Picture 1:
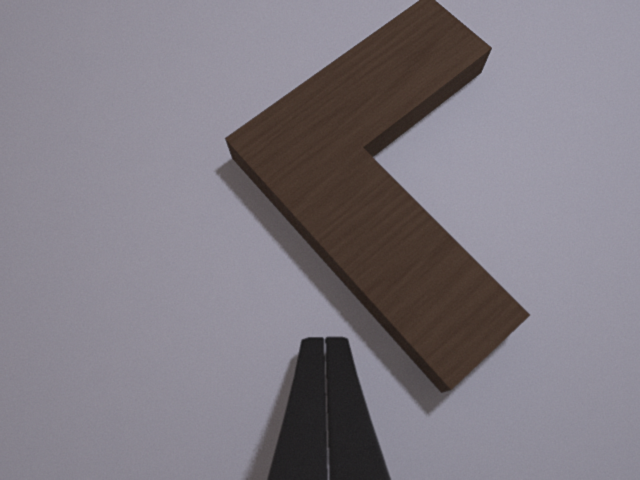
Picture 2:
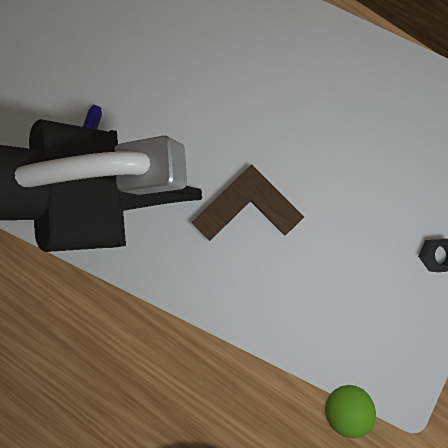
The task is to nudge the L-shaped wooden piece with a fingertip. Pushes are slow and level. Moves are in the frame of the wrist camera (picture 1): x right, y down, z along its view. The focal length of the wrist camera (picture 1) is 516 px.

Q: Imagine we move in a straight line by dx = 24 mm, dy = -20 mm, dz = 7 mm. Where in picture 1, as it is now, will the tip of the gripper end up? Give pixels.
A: [417, 259]

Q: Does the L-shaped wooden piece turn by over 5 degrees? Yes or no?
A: Yes
